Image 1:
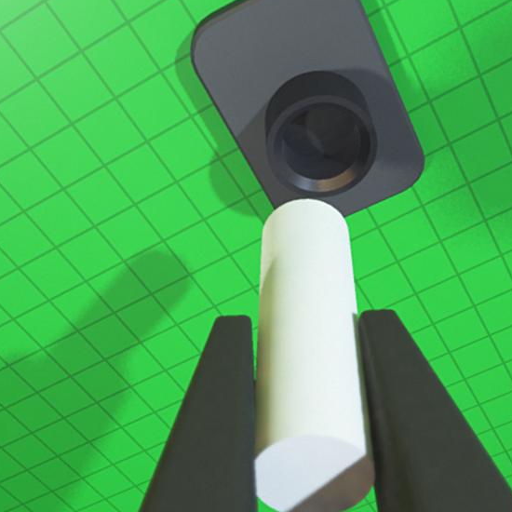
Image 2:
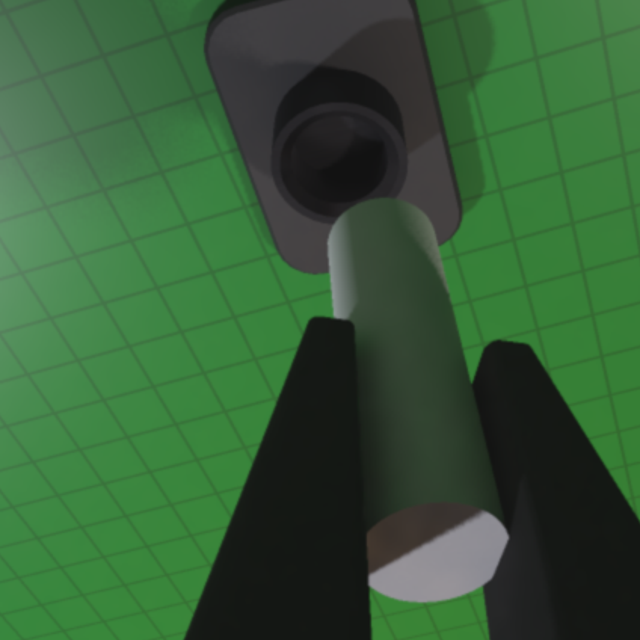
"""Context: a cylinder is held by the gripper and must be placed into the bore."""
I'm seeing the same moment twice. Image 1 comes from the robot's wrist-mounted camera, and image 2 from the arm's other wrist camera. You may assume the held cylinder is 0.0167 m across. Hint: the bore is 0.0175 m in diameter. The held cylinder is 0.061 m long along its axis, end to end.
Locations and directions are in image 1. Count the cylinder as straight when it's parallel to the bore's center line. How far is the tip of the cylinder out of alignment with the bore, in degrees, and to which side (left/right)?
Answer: 2.8 degrees, right
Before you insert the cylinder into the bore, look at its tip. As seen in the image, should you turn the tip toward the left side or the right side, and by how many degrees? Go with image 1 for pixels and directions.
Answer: The left side, 2.8 degrees
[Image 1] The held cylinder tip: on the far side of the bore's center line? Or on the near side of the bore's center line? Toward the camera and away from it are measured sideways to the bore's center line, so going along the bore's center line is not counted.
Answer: far side
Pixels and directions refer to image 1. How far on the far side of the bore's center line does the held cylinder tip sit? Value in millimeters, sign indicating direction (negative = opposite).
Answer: 2.9
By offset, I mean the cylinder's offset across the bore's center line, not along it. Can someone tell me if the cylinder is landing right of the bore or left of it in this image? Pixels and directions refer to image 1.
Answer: It's landing left of it.
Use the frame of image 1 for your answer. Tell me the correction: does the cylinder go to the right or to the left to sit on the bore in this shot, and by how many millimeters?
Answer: To the right, 6.1 millimeters
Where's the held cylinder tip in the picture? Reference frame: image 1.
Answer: (305, 237)
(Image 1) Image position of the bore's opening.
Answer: (321, 148)
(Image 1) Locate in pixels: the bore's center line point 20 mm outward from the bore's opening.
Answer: (330, 193)
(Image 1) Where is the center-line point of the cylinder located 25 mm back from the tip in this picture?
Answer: (307, 316)
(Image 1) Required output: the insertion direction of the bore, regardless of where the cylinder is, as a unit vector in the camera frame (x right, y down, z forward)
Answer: [-0.04, -0.62, 0.78]
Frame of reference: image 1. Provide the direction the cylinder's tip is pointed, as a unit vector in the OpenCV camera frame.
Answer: [0.01, -0.62, 0.78]
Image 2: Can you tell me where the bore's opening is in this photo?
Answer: (339, 166)
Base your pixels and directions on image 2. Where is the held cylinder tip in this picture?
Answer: (381, 244)
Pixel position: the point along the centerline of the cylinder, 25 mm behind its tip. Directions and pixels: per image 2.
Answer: (398, 347)
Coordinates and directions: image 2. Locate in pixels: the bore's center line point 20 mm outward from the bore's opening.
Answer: (341, 225)
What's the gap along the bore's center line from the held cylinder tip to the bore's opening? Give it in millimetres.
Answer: 30.0 mm
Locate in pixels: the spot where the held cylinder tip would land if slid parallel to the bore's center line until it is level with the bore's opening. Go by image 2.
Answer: (374, 152)
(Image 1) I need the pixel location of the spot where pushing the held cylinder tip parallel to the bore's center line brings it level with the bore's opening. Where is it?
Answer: (296, 164)
